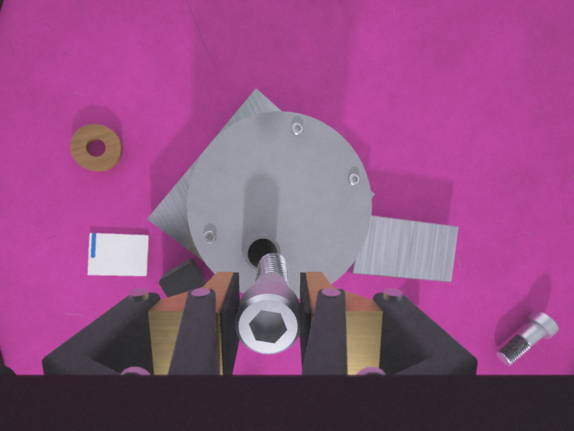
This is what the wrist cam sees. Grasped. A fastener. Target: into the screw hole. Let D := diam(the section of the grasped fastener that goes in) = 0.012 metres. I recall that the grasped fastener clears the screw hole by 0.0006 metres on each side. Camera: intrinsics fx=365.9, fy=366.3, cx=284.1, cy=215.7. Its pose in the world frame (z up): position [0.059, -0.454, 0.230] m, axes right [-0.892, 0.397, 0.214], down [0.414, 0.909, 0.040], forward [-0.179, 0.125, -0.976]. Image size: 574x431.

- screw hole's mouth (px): [262, 253]
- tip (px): [273, 266]
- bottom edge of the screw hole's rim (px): [262, 268]
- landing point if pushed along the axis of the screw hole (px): [266, 260]
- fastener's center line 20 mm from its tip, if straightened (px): [283, 276]

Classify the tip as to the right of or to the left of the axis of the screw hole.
right

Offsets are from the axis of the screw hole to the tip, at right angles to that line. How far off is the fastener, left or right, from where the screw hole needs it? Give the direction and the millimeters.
2 mm right

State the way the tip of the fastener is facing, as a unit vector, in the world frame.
[-0.27, -0.09, -0.96]

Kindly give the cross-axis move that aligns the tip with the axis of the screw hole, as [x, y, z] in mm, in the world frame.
[0.3, -3.4, 0.0]

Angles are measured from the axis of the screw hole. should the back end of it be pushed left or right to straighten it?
right

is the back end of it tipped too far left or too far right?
left

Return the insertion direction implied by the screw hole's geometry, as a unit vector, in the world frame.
[0.00, 0.00, -1.00]

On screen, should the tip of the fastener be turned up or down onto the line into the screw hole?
down

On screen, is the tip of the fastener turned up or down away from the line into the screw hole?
up

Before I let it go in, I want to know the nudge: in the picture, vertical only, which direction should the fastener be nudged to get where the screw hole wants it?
Up

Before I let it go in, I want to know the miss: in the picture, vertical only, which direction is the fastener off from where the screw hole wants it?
Down
